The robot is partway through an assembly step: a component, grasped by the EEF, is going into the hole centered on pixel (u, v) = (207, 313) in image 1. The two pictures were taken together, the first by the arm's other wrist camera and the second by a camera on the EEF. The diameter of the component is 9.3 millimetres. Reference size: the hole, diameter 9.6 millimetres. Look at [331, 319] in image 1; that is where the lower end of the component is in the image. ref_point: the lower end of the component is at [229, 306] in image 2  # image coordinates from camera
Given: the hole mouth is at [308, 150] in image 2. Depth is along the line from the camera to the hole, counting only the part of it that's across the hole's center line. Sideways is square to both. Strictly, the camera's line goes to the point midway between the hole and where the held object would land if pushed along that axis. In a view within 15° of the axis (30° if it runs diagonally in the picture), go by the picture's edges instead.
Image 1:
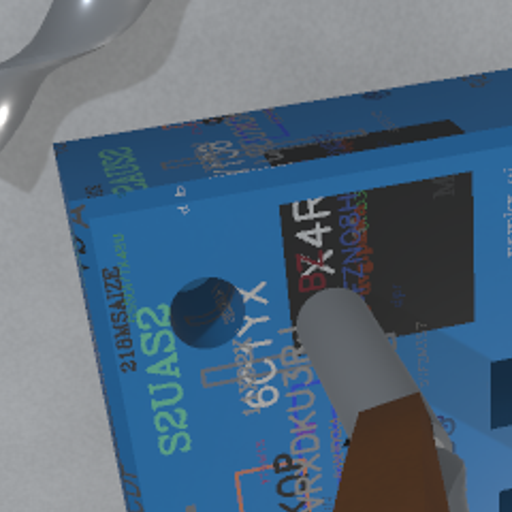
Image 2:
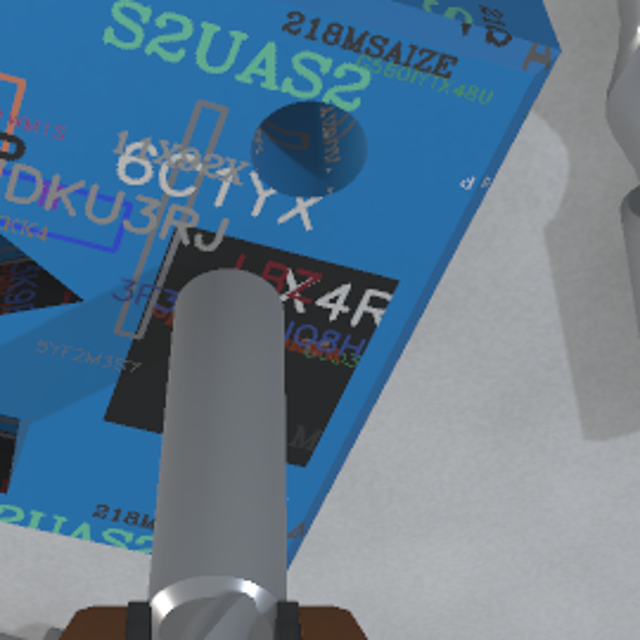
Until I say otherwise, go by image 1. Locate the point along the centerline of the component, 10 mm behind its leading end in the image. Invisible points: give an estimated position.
[351, 355]
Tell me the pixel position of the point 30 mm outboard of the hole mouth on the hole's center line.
[258, 426]
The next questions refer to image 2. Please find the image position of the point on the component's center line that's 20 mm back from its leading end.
[222, 474]
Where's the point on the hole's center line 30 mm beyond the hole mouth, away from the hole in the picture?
[328, 408]
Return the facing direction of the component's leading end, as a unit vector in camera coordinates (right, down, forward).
[0.04, -0.55, 0.83]
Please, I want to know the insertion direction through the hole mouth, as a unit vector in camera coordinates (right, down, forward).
[0.01, -0.58, 0.82]
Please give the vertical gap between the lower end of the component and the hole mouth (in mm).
3.8
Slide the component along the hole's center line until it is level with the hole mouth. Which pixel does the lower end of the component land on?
[229, 278]
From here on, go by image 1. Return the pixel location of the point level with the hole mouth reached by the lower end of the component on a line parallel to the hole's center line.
[323, 307]
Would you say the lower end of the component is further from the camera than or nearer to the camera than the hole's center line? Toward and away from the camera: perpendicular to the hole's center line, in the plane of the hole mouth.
further
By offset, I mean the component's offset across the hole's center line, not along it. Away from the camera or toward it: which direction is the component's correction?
Toward the camera.
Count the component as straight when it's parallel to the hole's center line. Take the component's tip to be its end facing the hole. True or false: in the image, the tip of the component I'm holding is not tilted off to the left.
True
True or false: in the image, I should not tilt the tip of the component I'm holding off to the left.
False
